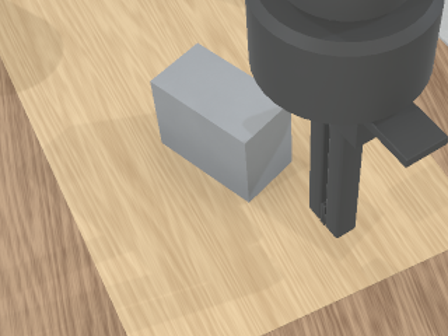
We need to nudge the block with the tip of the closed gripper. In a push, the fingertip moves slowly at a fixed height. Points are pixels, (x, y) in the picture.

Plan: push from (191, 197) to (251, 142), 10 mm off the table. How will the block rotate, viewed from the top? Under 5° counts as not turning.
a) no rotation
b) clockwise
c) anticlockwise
c
